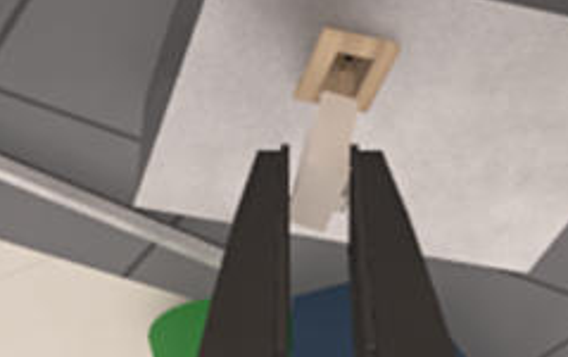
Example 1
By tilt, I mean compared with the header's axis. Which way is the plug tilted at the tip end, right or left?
Right
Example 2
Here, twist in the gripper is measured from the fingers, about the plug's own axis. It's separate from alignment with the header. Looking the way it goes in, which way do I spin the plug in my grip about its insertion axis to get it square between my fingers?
Counterclockwise
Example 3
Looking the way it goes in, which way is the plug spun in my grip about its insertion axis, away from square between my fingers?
Clockwise
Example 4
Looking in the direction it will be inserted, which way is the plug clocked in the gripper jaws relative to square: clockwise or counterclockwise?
Clockwise
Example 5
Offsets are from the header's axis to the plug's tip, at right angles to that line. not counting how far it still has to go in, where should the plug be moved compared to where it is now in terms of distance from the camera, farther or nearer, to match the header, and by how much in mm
nearer, 5 mm
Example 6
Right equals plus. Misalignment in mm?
-2 mm
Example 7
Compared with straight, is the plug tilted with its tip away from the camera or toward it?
It's tilted with its tip away from the camera.
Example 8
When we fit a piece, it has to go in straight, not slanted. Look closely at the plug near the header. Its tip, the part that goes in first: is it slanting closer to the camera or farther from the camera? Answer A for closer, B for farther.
B
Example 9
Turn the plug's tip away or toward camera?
toward
